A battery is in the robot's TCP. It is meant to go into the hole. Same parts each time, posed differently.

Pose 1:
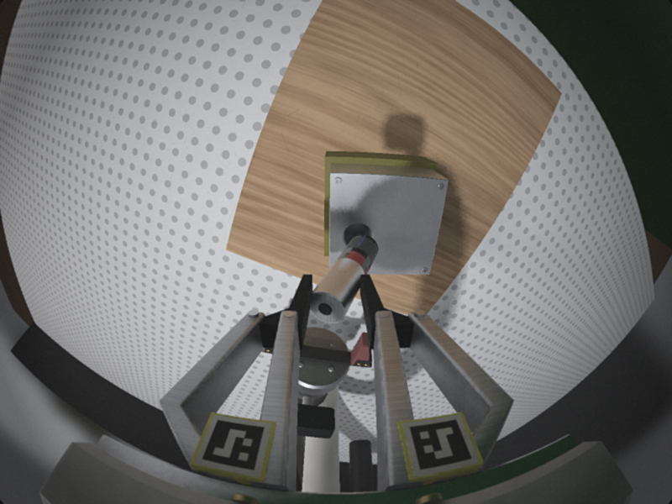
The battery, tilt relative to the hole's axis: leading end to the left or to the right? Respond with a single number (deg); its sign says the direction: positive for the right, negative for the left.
21
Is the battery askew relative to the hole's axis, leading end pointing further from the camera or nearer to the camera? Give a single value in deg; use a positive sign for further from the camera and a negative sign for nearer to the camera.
5

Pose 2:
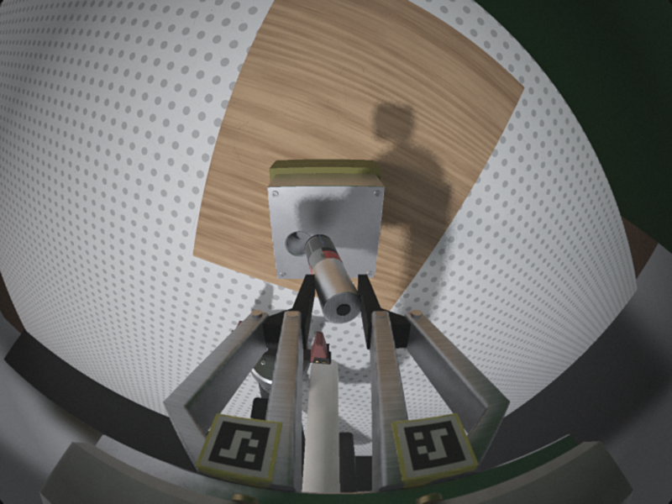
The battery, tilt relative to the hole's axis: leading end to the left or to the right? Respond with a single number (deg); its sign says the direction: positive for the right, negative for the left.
-10
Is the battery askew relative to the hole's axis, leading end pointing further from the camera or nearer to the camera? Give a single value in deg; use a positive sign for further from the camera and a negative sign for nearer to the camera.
4
